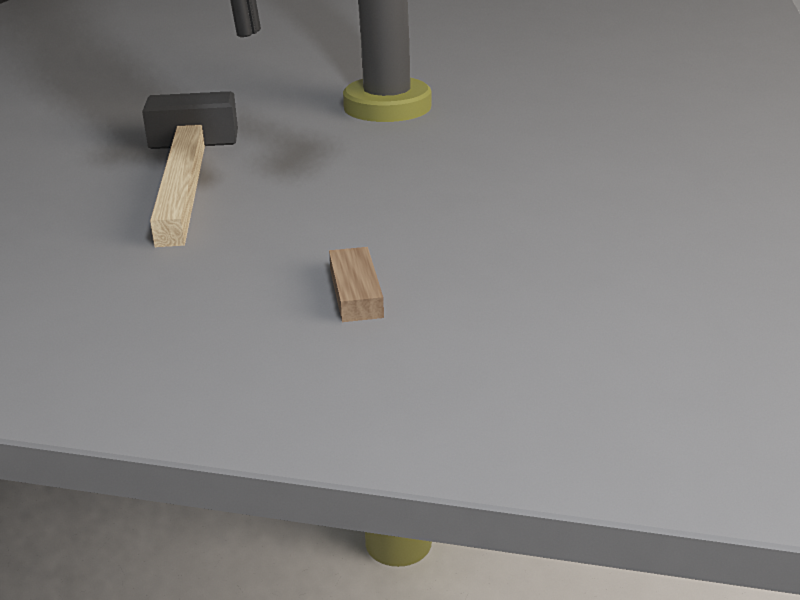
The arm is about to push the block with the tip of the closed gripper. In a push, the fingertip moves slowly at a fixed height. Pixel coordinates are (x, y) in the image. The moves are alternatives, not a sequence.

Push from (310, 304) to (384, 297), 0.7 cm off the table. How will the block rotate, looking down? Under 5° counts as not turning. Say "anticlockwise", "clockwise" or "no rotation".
anticlockwise

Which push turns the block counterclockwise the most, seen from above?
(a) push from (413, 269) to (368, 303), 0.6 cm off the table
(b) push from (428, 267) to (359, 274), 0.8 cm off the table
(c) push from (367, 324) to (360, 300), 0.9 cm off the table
(b)

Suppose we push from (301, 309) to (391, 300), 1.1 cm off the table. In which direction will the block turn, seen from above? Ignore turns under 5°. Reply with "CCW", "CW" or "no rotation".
CCW

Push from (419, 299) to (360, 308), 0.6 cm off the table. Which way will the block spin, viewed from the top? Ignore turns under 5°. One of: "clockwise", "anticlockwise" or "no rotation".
clockwise

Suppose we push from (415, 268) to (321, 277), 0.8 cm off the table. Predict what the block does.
It slides, and turns counterclockwise by about 55° (seen from above).

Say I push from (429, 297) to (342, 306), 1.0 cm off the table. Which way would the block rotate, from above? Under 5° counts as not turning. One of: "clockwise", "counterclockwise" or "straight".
clockwise

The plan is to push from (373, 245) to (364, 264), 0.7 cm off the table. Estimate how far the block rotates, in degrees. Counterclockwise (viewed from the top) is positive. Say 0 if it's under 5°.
0

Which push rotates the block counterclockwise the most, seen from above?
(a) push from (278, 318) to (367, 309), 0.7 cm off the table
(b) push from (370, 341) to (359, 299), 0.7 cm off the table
(a)
